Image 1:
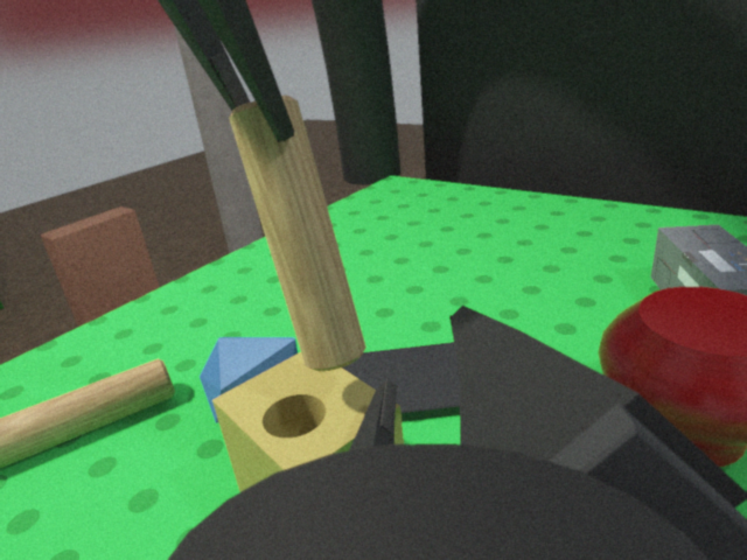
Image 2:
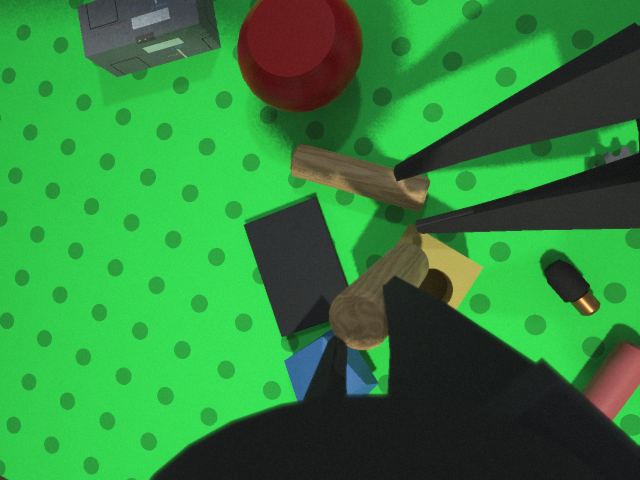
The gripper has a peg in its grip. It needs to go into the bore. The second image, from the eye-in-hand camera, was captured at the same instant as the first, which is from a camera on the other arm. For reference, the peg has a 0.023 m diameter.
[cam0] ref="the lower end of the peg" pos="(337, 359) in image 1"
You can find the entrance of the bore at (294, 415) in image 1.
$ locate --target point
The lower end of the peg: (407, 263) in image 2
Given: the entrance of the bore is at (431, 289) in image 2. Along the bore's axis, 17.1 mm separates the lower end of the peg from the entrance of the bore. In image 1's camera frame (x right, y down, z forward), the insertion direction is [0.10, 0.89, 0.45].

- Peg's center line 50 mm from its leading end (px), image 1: (298, 226)
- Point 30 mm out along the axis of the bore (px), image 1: (279, 347)
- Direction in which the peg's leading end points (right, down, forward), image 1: [0.25, 0.94, 0.21]
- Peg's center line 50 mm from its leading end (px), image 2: (385, 289)
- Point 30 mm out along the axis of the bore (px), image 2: (433, 292)
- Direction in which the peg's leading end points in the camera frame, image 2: [0.36, -0.19, 0.91]
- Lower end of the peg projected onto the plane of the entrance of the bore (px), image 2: (407, 263)
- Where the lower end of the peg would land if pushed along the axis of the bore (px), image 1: (342, 396)
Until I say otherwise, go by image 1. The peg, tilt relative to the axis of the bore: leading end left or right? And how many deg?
Right, 6°
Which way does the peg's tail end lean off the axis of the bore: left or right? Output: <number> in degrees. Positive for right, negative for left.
-6
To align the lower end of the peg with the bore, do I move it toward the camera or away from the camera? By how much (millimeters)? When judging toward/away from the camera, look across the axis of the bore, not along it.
Toward, 4.5 mm
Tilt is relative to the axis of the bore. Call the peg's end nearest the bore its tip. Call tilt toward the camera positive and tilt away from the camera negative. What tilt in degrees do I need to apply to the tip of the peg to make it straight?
-16°
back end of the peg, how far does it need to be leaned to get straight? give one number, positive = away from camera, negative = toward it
-16°
